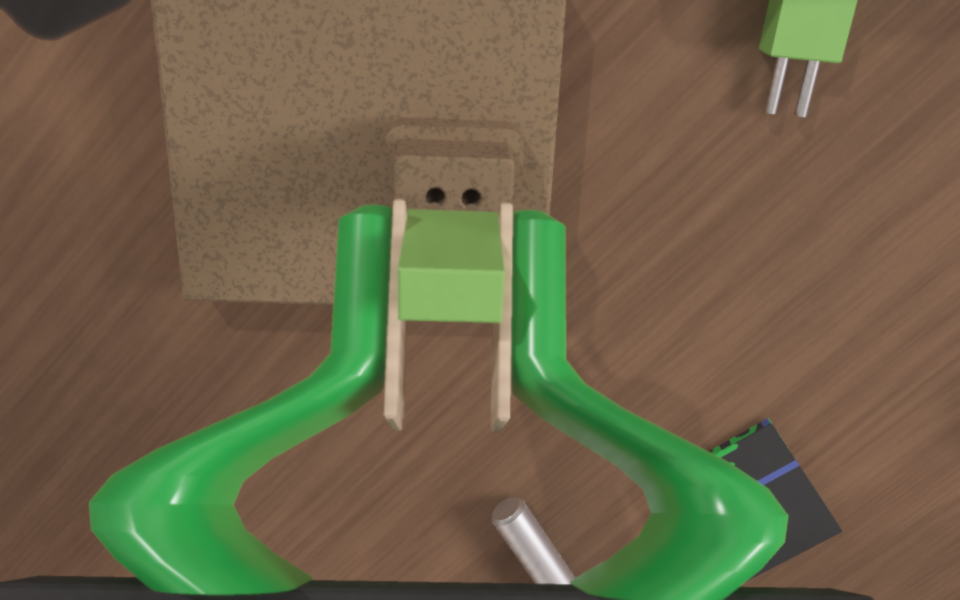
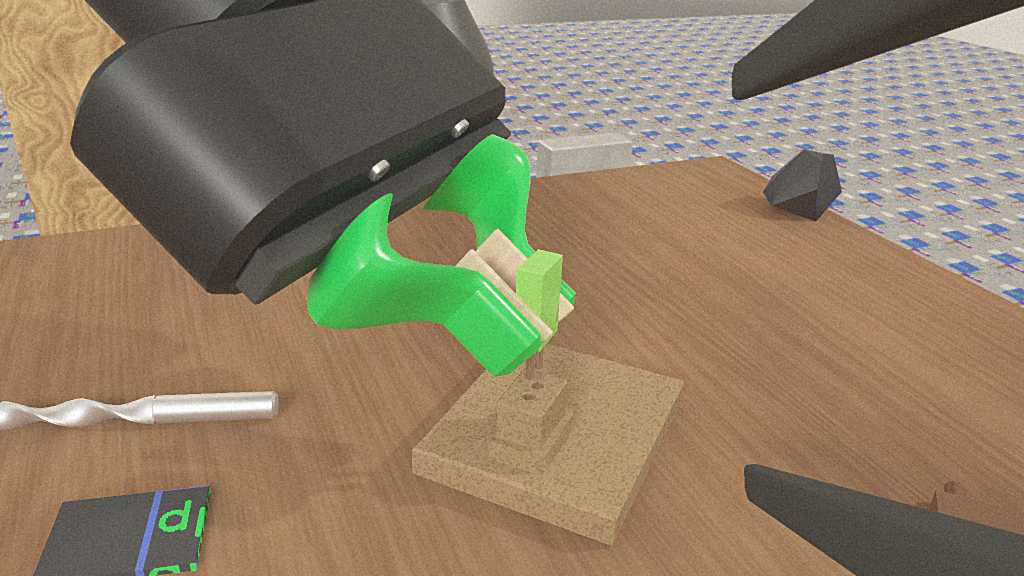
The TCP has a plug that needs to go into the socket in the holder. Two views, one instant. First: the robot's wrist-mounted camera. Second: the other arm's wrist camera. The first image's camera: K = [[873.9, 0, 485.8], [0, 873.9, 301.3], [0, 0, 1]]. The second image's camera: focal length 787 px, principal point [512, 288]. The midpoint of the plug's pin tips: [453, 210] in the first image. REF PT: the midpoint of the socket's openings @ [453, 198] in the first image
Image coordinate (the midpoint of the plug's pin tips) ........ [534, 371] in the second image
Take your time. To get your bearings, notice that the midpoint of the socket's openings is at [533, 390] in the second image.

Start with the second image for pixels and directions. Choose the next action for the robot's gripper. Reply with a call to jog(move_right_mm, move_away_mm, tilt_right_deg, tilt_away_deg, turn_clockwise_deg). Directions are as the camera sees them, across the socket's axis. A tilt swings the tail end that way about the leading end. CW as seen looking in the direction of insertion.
jog(0.0, 0.0, 0, 0, 0)
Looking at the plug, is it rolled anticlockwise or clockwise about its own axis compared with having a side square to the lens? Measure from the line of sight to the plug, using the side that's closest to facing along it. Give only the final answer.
Clockwise
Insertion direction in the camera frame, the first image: [-0.03, -0.41, 0.91]
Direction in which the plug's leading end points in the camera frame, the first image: [-0.03, -0.41, 0.91]
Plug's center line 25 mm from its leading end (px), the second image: [539, 277]
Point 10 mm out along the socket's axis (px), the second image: [535, 354]
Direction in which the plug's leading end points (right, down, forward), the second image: [-0.03, 0.88, 0.47]
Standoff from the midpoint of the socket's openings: 5 mm
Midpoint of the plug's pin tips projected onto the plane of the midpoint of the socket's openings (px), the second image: [533, 390]
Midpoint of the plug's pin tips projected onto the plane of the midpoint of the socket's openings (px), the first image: [453, 198]
